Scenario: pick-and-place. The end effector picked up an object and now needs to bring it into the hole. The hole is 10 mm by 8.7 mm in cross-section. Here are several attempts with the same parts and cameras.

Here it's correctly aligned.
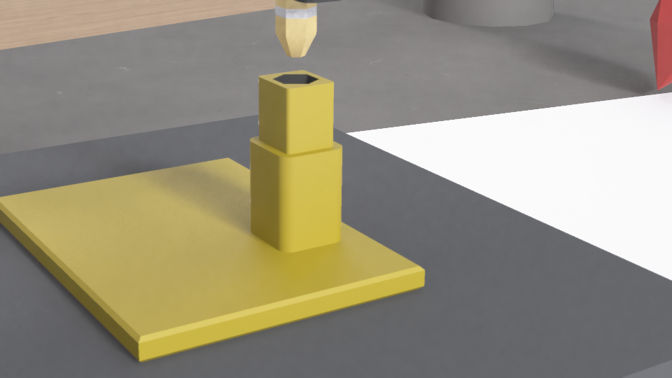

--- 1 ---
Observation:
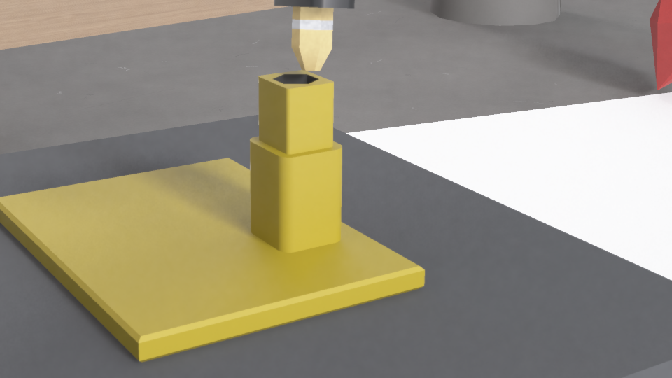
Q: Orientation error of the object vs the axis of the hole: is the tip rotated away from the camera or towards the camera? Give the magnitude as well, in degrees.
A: Towards, 10.2°
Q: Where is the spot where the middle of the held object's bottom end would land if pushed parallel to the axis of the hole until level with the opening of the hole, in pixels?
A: (310, 80)
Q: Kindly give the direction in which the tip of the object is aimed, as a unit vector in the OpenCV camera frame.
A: [-0.04, 0.99, 0.16]

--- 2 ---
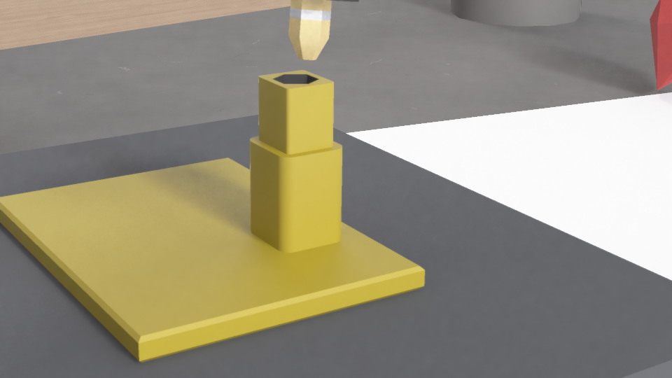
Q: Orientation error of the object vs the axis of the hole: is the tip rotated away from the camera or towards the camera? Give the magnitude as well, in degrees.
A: Towards, 7.4°
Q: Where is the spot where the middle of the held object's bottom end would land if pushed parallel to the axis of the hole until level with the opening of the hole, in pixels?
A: (306, 77)
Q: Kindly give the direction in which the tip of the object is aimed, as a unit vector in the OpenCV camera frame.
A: [-0.08, 0.98, 0.20]

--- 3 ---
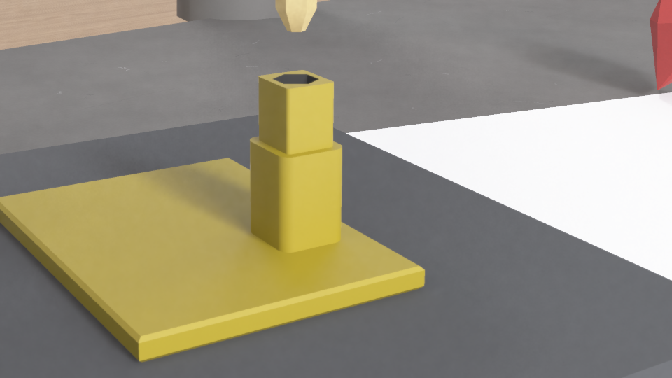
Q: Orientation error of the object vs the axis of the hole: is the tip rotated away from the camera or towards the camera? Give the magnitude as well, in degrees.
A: Towards, 0.4°
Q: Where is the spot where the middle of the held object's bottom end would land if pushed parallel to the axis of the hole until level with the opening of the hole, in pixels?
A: (296, 79)
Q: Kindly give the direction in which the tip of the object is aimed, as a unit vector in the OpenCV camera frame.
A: [-0.01, 0.95, 0.33]

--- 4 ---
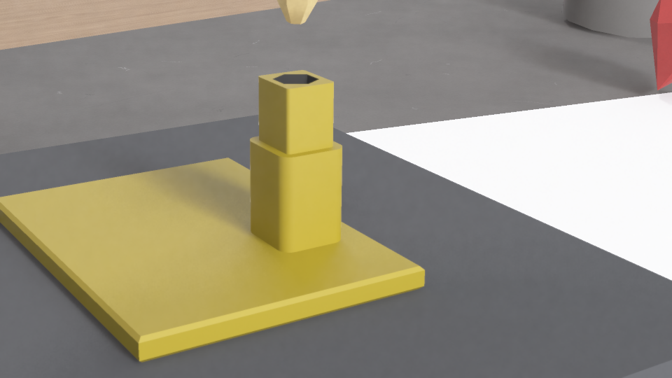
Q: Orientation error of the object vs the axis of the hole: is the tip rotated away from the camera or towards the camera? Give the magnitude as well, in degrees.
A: Away, 4.8°
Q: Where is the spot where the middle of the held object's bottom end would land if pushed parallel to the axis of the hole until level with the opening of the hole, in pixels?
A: (295, 78)
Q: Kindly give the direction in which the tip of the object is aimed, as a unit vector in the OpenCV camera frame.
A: [-0.06, 0.91, 0.41]

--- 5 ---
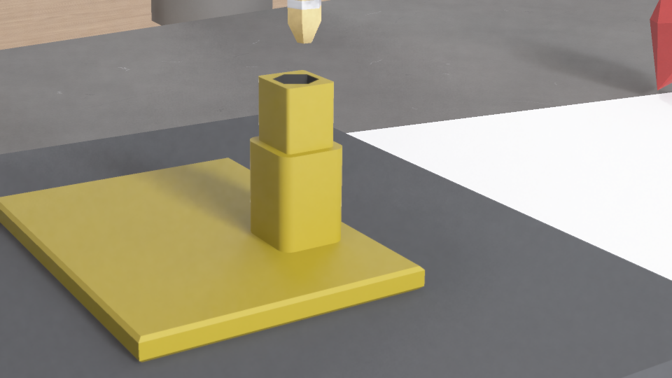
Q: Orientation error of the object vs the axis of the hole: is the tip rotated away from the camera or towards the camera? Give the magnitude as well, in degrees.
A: Away, 0.8°
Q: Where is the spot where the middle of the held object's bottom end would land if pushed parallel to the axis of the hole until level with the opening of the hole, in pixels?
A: (304, 47)
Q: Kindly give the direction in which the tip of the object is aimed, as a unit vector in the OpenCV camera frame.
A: [0.00, 0.94, 0.34]

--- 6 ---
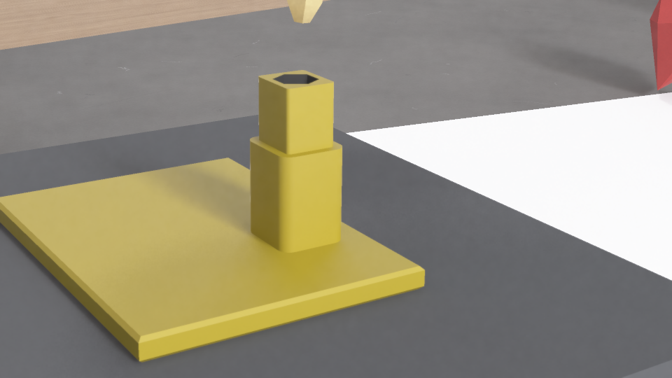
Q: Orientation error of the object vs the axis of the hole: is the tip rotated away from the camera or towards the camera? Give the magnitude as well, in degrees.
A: Away, 3.2°
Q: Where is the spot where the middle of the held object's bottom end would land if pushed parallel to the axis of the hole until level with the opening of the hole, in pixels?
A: (301, 75)
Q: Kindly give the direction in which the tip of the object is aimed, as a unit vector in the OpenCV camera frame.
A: [-0.10, 0.92, 0.38]

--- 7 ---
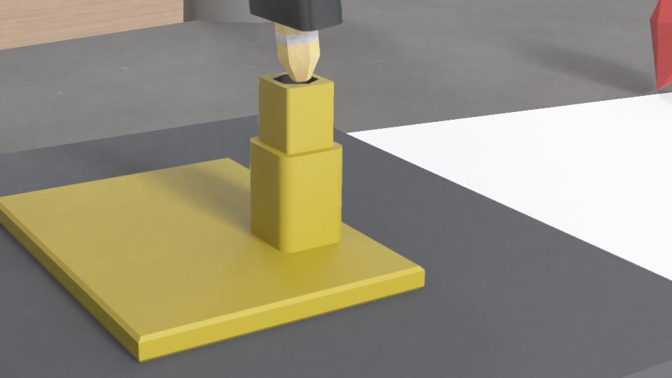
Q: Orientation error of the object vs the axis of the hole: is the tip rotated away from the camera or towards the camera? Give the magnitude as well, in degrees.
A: Away, 3.9°
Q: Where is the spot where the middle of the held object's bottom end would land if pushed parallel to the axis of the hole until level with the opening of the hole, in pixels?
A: (301, 86)
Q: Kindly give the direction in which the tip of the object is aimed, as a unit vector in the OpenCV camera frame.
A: [0.08, 0.91, 0.40]
